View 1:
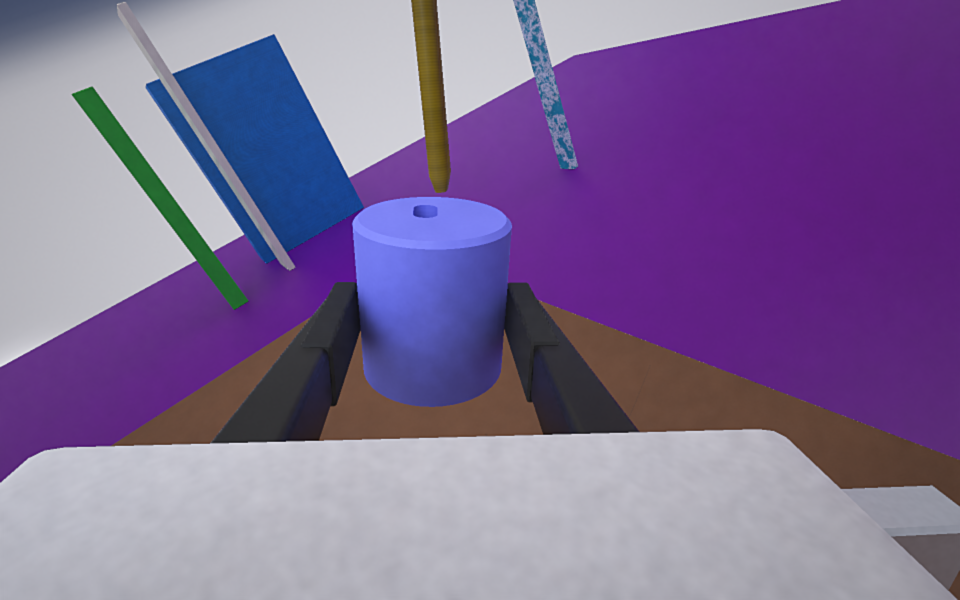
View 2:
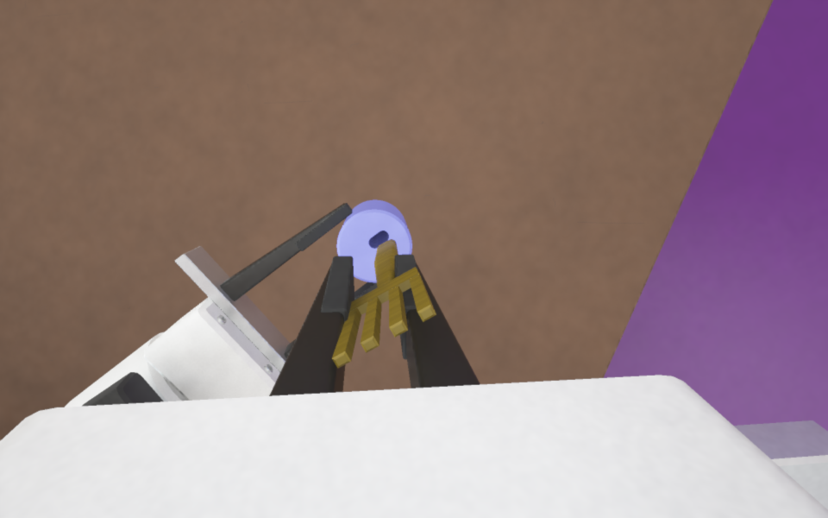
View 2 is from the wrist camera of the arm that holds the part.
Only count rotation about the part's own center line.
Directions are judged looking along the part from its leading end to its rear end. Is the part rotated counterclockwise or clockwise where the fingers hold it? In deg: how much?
Clockwise, 28°
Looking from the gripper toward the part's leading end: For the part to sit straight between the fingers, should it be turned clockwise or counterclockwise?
Clockwise
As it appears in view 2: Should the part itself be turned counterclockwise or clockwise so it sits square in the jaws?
Clockwise
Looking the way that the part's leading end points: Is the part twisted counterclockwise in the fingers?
Yes
